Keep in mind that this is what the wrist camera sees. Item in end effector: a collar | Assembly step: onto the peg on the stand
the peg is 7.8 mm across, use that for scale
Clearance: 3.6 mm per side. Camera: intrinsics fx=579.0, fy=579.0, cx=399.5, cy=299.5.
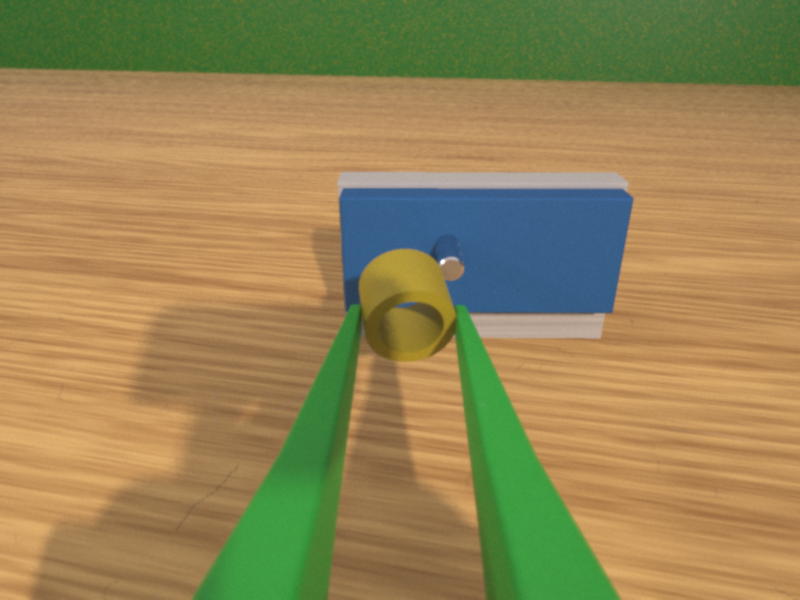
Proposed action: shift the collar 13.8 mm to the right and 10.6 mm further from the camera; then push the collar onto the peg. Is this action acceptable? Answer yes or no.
No. Tilt the collar's tail end 7 deg to the left and 12 deg nearer to the camera, pivoting on its leading end. Then make that move, and guide it straight on.

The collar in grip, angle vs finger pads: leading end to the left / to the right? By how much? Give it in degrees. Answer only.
8 deg left
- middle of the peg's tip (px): (451, 269)
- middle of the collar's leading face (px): (401, 284)
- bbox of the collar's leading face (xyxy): [359, 248, 442, 316]
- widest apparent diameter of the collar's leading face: 85 px
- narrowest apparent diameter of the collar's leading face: 67 px
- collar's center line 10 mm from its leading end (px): (406, 309)
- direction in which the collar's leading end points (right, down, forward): [-0.13, -0.61, 0.78]
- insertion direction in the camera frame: [0.01, -0.45, 0.89]
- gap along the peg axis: 30.1 mm
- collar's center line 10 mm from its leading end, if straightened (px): (400, 302)
